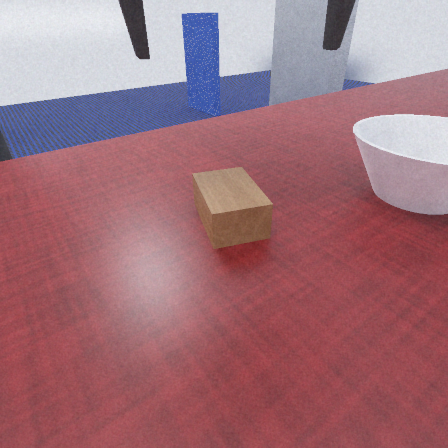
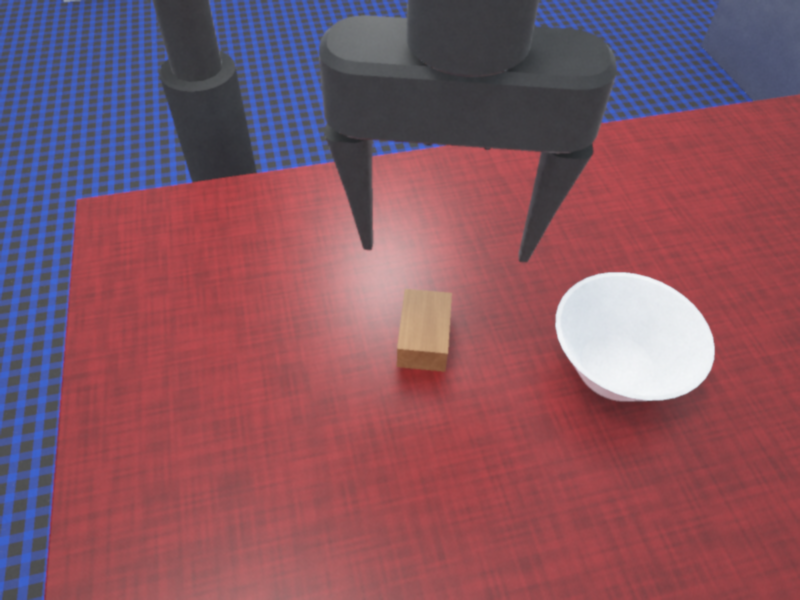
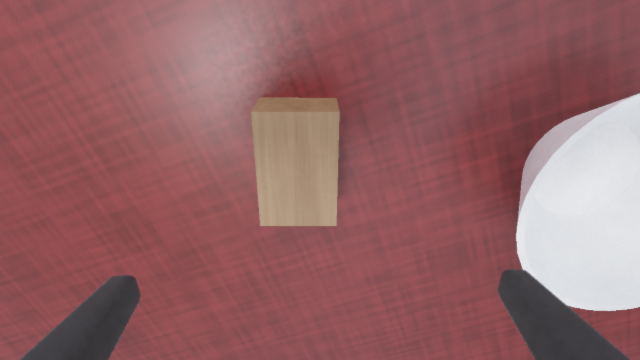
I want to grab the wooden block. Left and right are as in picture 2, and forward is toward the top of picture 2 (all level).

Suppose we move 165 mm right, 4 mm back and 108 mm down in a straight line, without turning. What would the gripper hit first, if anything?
The bowl
